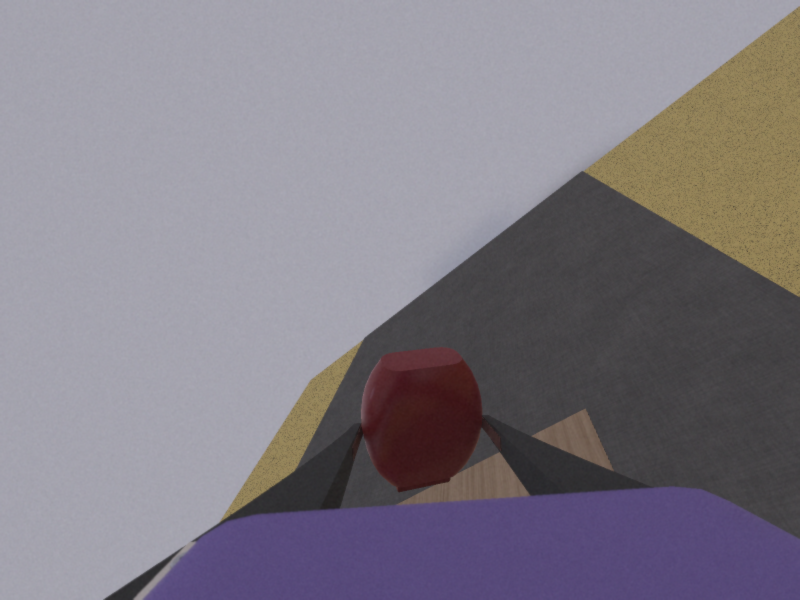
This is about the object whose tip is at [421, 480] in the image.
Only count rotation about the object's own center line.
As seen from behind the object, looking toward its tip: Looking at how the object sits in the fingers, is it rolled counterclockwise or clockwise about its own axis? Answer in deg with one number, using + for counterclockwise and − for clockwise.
+12.6
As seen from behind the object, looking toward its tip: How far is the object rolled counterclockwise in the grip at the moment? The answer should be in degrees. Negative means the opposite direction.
+12.6
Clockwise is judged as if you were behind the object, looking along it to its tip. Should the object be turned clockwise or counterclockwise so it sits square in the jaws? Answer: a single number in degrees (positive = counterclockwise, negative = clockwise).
-12.6
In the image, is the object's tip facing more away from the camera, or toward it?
Away
